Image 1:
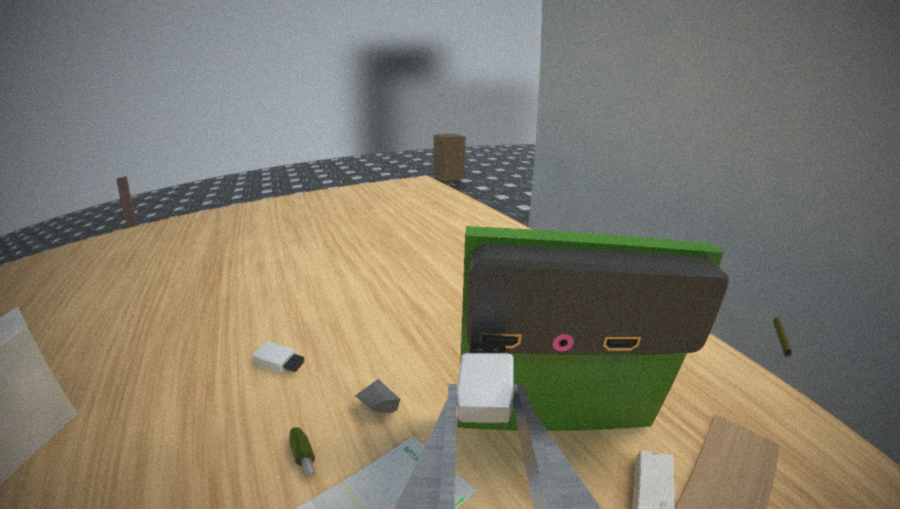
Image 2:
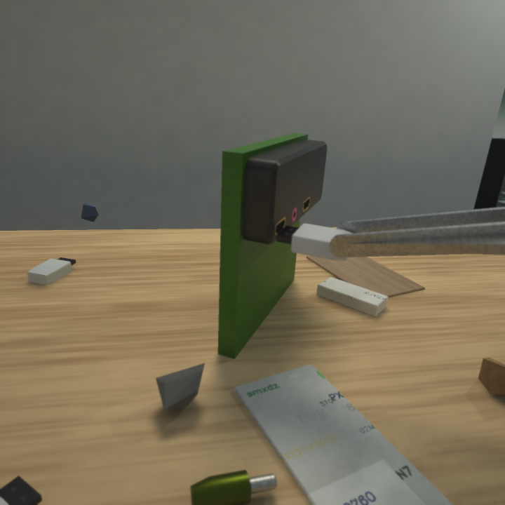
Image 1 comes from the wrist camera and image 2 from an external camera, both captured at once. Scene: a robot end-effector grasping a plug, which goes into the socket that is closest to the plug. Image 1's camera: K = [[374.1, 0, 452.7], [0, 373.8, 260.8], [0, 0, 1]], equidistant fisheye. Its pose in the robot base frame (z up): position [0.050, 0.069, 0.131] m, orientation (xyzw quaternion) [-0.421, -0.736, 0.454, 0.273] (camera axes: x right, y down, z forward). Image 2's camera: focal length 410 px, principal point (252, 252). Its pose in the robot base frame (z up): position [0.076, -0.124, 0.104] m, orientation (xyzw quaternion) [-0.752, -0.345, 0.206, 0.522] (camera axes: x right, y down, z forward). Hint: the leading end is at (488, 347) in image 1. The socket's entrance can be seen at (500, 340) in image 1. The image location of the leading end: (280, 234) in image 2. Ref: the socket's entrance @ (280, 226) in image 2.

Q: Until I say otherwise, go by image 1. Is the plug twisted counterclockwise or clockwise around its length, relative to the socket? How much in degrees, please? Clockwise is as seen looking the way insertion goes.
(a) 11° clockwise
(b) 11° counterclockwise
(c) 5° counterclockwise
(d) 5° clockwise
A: c

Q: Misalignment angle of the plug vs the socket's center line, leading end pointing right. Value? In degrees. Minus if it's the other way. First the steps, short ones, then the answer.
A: Leading end at (488, 347)
30 mm back along its center line: (484, 402)
If it were straight, that would be at (487, 402)
The difference has a component of 3.2 px left
At about 2.96 px/mm, that's 3.2 / 2.96 = 1.1 mm
Its back end leans asin(1.1 / 30) = 2° that way, so its leading end points right
Final answer: 2

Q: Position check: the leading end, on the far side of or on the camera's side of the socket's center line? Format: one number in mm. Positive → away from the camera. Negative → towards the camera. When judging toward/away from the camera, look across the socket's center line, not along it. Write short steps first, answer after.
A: Image 1: leading end at (488, 347), socket at (500, 340)
Image 2: leading end at (280, 234), socket at (280, 226)
Let g be the gap along the axis, d the offset away from image 1's camera, and s the offset to the right in image 1
s ≈ -4.8 mm
In image 1 it looks 2.6 mm out along the axis: 0.62 g + 0.79 d + 0.02 s = 2.6
In image 2 it looks 1.0 mm out along the axis: 0.96 g + 0.11 d + 0.26 s = 1.0
Solving: g = 2.1 mm, d = 1.7 mm
Final answer: 1.7
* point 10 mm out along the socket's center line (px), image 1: (500, 356)
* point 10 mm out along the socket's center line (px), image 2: (298, 230)
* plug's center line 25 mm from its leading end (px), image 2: (328, 242)
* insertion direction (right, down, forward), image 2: [-0.93, -0.18, 0.33]
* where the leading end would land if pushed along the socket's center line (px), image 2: (276, 233)
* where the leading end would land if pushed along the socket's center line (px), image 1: (488, 344)

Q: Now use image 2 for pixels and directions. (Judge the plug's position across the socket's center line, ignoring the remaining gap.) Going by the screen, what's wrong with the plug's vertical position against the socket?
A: It's low
